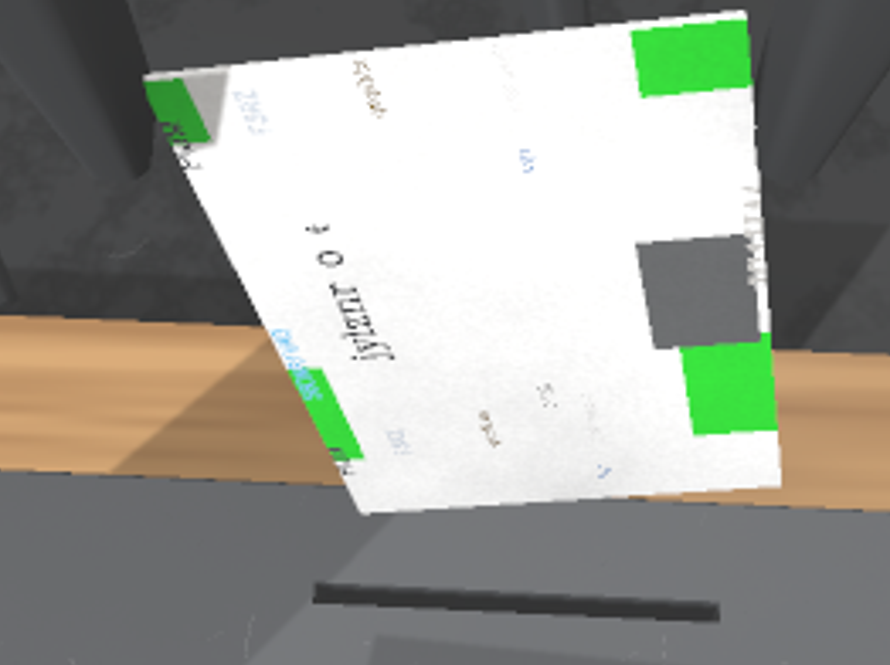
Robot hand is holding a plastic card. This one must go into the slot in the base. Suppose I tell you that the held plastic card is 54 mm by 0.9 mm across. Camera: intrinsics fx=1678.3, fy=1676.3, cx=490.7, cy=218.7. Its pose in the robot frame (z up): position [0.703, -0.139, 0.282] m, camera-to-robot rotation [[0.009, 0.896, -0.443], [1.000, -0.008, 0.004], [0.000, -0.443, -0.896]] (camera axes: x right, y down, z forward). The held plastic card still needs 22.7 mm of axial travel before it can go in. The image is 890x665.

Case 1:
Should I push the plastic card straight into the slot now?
Not yet. Tilt the plastic card's top 10° right and 10° down in the image, pivoting on its bottom. Twist it 3° clockwise, as seen from its top. Move the plastic card 6 mm left and 8 mm down in the image. Then push it straight in.
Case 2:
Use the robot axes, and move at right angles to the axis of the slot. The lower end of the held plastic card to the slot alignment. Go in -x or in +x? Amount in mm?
8 mm +x
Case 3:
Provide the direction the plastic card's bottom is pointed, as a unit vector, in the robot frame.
[0.18, 0.17, -0.97]
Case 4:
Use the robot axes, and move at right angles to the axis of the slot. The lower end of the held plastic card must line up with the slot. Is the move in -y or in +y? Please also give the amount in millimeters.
6 mm -y
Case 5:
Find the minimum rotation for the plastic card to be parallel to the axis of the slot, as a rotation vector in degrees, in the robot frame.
[-10, 10, 0]
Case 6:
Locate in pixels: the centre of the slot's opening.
[516, 602]
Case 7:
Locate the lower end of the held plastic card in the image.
[567, 497]
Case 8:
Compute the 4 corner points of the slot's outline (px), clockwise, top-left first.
[314, 582], [720, 601], [720, 623], [312, 603]
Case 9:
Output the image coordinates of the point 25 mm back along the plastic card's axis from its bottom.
[538, 398]
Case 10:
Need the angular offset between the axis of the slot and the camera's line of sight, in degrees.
13
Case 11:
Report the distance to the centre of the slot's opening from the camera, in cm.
23.7 cm
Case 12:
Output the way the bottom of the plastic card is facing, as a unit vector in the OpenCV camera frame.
[0.17, 0.59, 0.79]
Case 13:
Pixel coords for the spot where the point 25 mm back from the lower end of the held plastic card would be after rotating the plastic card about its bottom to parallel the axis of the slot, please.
[576, 433]
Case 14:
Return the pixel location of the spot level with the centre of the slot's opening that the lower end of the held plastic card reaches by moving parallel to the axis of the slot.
[561, 545]
